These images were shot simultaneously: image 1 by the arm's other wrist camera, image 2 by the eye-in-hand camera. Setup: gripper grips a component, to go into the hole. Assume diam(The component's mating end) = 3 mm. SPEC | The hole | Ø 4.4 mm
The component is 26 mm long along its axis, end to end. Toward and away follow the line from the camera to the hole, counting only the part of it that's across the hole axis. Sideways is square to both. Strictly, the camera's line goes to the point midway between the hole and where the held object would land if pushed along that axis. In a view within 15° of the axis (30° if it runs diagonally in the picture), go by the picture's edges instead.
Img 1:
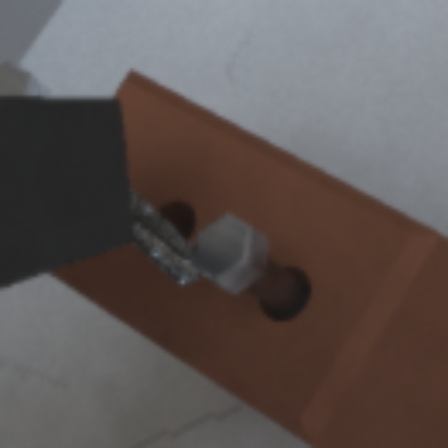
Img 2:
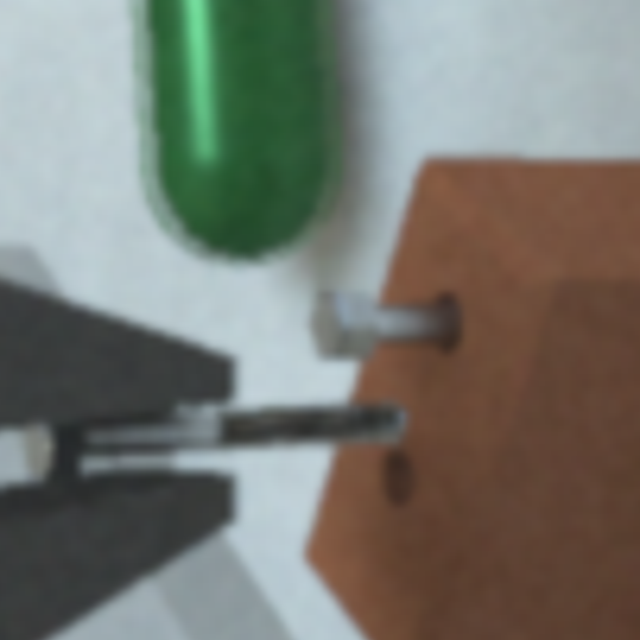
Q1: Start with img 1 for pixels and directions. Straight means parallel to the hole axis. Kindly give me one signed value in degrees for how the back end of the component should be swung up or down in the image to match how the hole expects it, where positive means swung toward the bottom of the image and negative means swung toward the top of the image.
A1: +5°
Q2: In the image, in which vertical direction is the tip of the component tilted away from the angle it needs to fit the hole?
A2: Down
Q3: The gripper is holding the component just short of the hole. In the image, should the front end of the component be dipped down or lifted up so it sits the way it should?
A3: up
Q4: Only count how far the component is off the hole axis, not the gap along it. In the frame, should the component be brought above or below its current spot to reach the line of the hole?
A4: Above
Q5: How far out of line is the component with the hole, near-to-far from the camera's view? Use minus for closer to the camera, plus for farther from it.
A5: -6.5 mm
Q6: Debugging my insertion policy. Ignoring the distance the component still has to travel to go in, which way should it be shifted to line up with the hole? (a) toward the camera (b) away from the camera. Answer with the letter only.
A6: b
